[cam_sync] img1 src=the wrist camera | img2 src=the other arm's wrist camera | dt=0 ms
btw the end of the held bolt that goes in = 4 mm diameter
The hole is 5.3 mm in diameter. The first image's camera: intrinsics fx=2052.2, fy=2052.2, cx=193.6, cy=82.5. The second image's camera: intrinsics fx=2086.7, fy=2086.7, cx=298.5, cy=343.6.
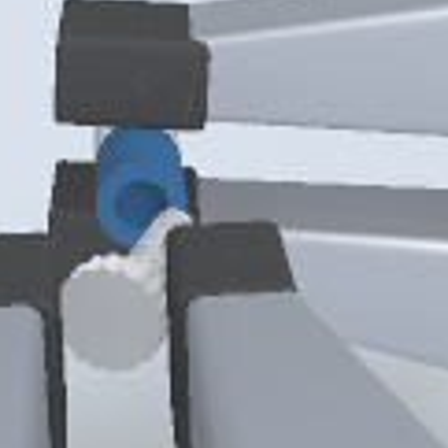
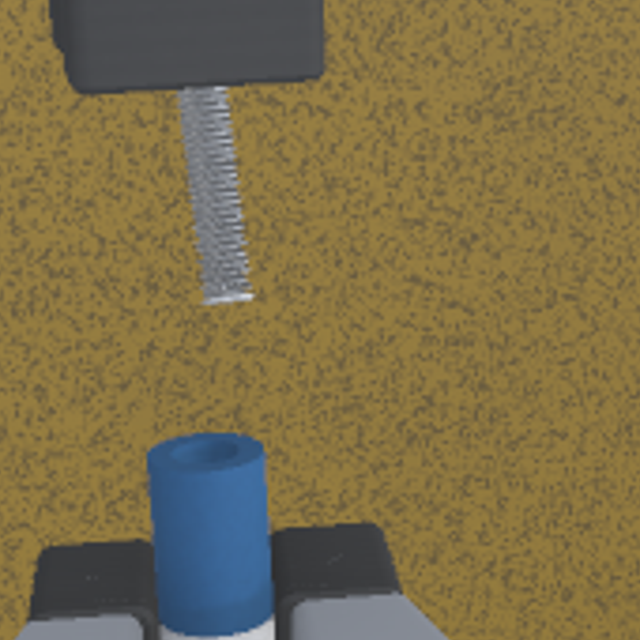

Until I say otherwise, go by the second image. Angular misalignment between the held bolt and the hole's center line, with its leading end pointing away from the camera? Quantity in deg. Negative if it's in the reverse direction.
-18

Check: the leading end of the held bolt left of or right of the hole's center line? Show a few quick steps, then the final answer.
Leading end at (228, 301), hole at (205, 451)
Gap along the axis ≈ 12.4 mm
Pushed straight in, it lands at (238, 461)
Its miss has a component of 32.1 px right
Scale that way ≈ 13.24 px/mm
Offset = 32.1 / 13.24 = 2.4 mm
=> right

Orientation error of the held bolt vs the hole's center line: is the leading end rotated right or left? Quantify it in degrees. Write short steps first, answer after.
Leading end at (228, 301)
10 mm back along its center line: (211, 166)
If it were straight, that would be at (219, 167)
The difference has a component of 8.0 px left
At about 13.76 px/mm, that's 8.0 / 13.76 = 0.6 mm
Its rear end leans asin(0.6 / 10) = 3° that way, so its leading end points right
=> right, 3 deg

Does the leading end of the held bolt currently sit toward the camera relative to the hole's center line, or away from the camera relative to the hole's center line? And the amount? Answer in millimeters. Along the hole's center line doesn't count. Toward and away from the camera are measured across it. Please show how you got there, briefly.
The second image: leading end at (228, 301), hole at (205, 451)
The first image: leading end at (175, 228), hole at (141, 205)
Let g be the gap along the axis, d the offset away from the second image's camera, and s the offset to the right in the second image
s ≈ 2.4 mm
In the second image it looks 10.9 mm out along the axis: 0.94 g + 0.33 d = 10.9
In the first image it looks 2.9 mm across the axis (right is positive): -0.99 d + 0.14 s = 2.9
Solving: g = 12.5 mm, d = -2.6 mm
=> toward, 2.6 mm

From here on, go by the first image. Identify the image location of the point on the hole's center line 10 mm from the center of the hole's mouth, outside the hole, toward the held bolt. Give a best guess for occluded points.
(144, 242)

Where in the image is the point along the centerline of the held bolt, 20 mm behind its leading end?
(110, 317)

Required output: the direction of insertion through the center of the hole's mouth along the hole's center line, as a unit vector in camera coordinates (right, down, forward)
[-0.05, -0.28, 0.96]

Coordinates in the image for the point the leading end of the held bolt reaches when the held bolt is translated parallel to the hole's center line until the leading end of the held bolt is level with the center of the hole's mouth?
(169, 183)
